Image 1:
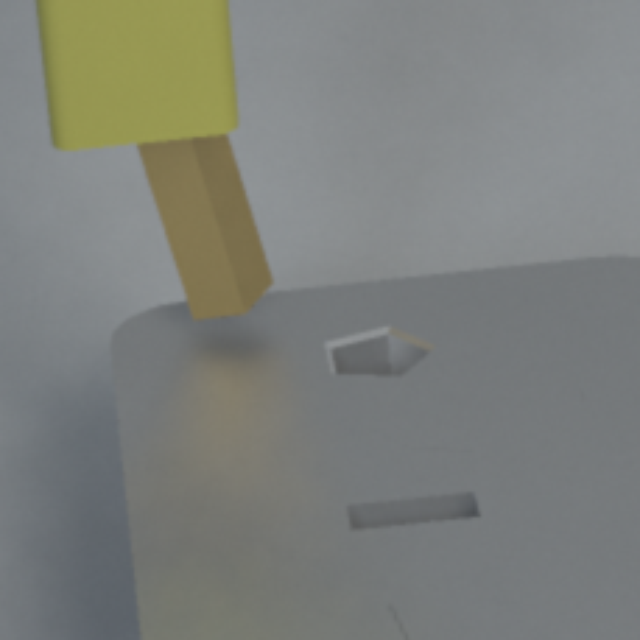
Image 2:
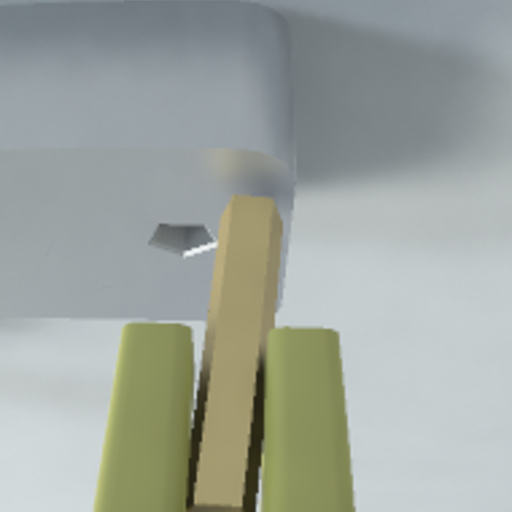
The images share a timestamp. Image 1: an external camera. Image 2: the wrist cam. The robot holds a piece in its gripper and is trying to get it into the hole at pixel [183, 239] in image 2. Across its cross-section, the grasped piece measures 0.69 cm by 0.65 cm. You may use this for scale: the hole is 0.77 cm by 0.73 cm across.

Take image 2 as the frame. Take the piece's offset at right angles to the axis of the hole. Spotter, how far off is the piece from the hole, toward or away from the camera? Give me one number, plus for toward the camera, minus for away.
+10.6 mm

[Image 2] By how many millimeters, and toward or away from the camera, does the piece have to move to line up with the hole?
10.6 mm away from the camera.

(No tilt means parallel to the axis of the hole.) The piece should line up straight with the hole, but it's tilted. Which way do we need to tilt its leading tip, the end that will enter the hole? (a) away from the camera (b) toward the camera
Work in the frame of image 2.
b

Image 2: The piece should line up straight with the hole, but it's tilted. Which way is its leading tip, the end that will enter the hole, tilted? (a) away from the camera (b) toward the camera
a

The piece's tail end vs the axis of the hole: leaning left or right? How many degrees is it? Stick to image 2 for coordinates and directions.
Left, 5°

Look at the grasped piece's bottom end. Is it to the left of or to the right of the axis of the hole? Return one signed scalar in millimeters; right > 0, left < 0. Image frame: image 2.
7.7
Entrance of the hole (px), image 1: [376, 352]
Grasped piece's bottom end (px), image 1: [228, 297]
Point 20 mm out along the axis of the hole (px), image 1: [359, 105]
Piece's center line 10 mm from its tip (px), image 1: [193, 186]
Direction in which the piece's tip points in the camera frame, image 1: [0.29, 0.77, 0.56]
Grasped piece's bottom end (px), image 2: [252, 212]
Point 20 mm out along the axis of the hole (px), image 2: [175, 397]
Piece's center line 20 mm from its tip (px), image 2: [235, 368]
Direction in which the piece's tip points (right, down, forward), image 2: [0.15, -0.88, 0.44]
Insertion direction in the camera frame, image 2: [0.06, -0.96, 0.27]
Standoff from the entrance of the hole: 2.1 mm
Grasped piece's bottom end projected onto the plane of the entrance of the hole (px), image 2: [252, 196]
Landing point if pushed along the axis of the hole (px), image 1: [231, 321]

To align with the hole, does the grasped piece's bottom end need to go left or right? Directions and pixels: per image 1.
Right

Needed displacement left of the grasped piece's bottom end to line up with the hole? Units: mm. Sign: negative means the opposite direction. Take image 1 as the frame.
-10.8
